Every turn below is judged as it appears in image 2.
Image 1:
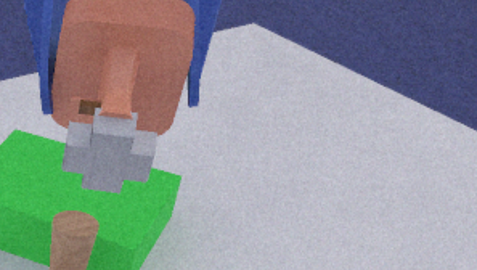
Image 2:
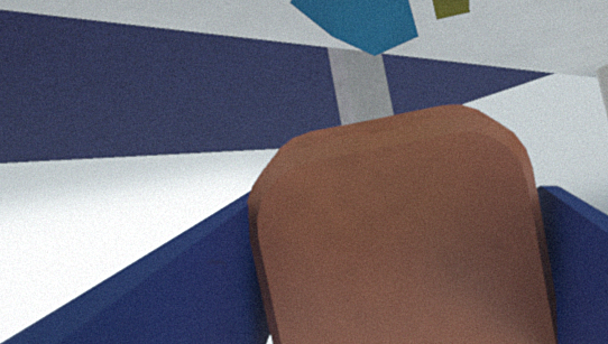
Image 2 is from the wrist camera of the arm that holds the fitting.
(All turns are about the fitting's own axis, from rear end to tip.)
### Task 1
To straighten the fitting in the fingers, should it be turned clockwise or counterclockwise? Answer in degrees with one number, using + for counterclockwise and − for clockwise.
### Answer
-11

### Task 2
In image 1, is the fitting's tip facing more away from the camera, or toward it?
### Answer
Toward

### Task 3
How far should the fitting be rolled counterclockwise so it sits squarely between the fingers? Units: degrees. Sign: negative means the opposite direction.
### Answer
-11
